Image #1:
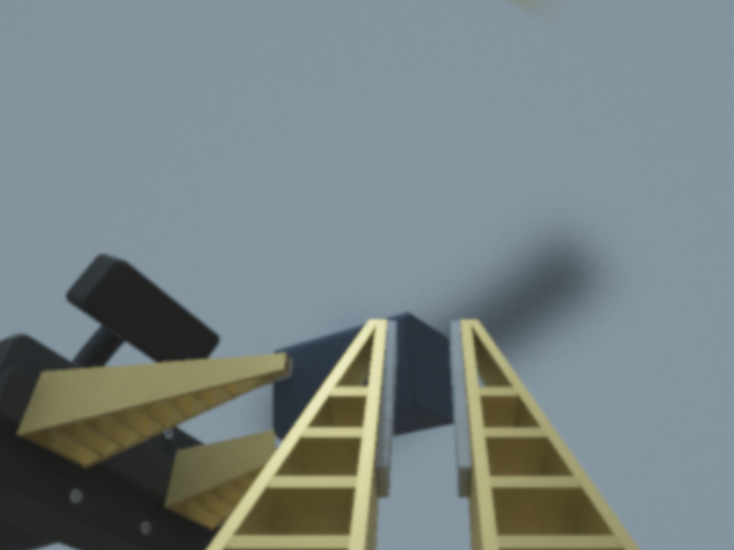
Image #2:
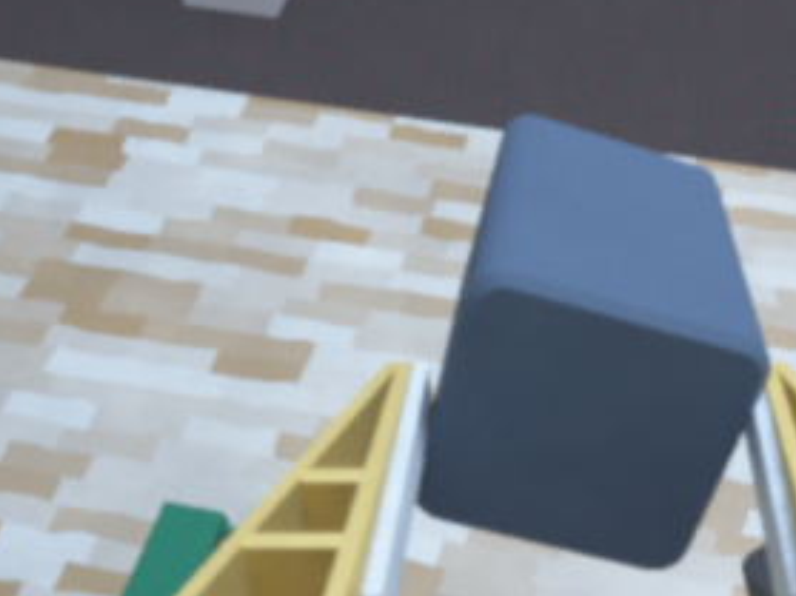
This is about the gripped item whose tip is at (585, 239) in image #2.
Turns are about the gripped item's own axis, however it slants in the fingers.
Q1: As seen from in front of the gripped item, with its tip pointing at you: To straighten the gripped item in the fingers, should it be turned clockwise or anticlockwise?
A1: Clockwise
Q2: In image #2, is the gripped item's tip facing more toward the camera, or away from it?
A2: Away
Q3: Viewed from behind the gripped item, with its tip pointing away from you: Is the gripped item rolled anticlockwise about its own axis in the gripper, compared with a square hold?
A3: No
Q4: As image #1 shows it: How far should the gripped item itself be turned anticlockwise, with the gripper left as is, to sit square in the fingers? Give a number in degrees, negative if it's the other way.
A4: -17
